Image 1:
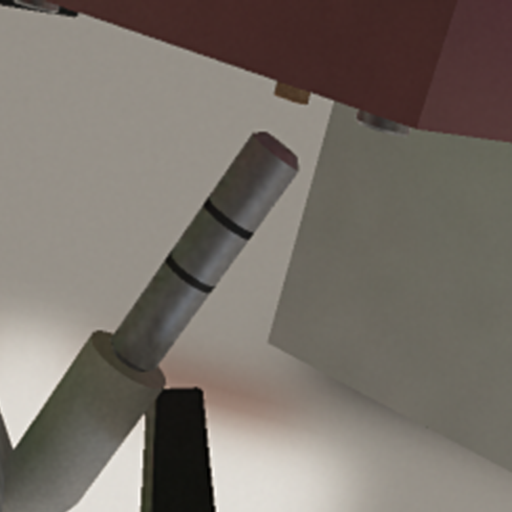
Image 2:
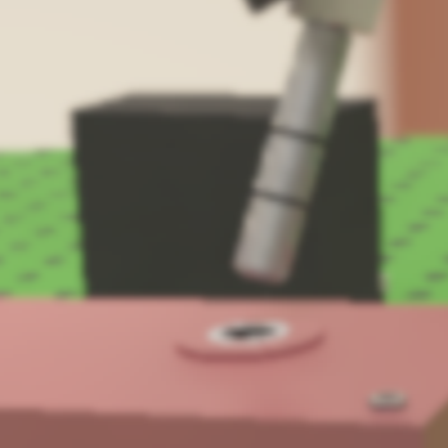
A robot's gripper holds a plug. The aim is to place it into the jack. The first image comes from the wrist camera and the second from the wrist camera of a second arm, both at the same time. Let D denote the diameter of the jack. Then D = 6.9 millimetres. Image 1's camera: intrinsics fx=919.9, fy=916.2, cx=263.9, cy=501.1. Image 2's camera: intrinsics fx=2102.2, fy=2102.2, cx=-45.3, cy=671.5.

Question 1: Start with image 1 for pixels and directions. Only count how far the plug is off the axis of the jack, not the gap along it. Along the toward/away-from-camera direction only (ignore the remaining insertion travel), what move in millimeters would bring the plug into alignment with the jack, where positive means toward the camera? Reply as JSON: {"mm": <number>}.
{"mm": -1.6}
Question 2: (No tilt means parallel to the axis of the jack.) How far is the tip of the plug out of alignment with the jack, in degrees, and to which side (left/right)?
22 degrees, right
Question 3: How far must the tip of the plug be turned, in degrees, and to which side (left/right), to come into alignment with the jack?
22 degrees, left
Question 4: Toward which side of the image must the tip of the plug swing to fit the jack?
Left
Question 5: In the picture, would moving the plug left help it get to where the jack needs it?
No
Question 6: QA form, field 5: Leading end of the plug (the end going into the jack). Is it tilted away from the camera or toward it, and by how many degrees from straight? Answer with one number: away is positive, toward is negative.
2°
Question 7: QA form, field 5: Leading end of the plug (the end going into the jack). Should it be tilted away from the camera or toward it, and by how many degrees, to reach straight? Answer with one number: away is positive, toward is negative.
-2°
